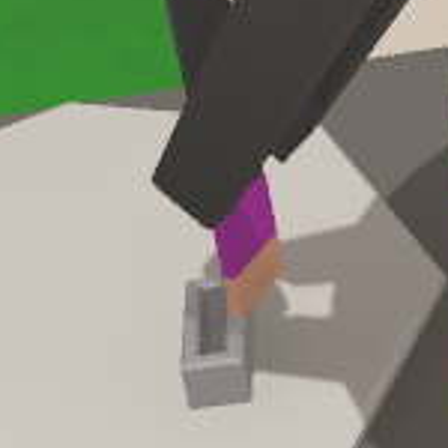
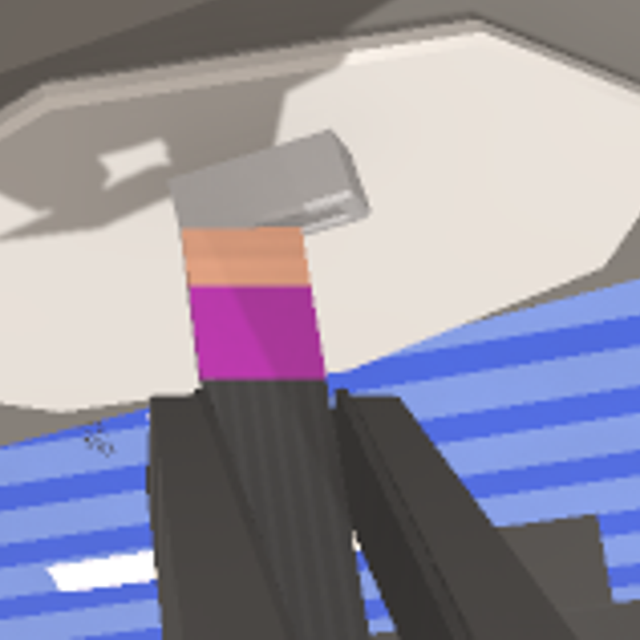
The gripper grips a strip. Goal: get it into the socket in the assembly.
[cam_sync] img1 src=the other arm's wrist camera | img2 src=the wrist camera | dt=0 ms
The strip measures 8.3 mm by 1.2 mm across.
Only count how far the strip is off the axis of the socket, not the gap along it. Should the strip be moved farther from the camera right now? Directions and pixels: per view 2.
Yes
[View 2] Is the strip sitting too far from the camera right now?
No
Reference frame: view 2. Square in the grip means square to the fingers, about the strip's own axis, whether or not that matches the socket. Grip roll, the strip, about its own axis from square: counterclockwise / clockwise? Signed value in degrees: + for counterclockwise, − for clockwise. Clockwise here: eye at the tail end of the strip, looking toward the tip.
5
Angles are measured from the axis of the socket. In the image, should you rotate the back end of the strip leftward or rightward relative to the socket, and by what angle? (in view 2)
Rightward, 7°
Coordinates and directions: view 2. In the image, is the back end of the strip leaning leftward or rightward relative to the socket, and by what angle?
Leftward, 7°
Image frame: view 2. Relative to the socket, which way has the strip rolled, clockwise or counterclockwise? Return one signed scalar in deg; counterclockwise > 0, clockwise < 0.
-25
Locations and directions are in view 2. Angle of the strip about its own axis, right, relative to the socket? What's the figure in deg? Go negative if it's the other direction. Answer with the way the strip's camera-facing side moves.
25
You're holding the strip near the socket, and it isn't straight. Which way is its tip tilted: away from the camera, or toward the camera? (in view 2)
toward
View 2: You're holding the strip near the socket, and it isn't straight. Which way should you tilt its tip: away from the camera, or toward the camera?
away
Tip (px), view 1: [258, 293]
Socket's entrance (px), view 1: [212, 317]
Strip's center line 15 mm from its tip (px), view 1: [227, 144]
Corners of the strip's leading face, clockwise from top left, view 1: [273, 268], [284, 269], [242, 318], [231, 317]
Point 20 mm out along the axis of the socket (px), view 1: [167, 134]
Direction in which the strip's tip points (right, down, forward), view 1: [0.21, 0.80, 0.56]
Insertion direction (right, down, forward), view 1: [0.22, 0.72, 0.66]
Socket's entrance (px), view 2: [278, 231]
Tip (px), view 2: [240, 230]
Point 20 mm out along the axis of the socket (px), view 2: [368, 534]
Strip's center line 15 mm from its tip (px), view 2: [274, 461]
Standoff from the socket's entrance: 0.7 mm
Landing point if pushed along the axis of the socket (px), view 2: [237, 221]
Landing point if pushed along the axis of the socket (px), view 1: [259, 299]
